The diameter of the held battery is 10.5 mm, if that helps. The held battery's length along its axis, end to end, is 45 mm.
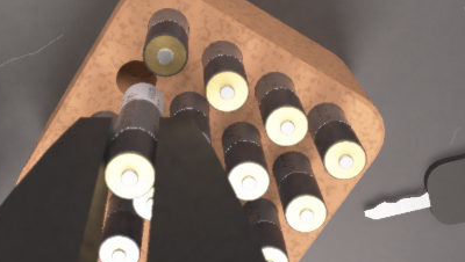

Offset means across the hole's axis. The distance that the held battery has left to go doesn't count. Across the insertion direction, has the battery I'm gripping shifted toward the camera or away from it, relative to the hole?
It has shifted away from the camera.
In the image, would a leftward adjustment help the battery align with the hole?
Yes
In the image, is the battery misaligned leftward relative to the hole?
No
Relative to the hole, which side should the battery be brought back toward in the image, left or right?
Left
